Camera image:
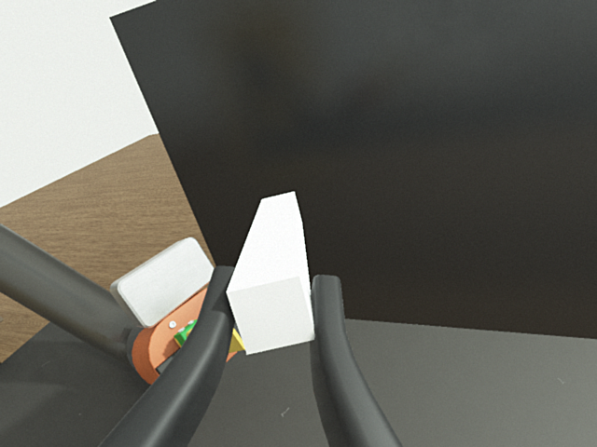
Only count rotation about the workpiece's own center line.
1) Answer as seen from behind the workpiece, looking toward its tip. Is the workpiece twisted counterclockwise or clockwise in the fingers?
counterclockwise
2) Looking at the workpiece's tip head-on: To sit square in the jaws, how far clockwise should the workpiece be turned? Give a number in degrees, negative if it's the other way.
-19
